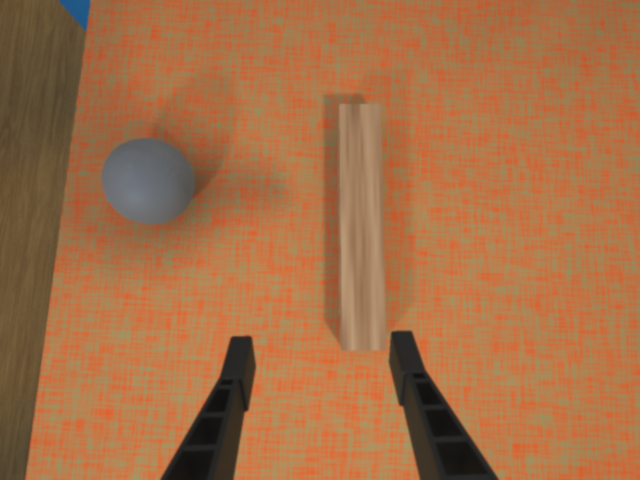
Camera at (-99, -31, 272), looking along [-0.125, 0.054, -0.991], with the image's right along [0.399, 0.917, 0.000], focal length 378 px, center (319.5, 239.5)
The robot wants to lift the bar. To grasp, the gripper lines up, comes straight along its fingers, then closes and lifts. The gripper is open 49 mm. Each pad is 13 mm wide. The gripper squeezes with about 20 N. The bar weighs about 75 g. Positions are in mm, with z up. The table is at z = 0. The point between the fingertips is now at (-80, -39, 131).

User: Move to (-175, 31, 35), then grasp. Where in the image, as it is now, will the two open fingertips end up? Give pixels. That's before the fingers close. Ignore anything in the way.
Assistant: (323, 146) and (398, 144)

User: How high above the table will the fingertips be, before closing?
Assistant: 35 mm

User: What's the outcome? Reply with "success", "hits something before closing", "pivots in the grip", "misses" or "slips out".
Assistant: misses
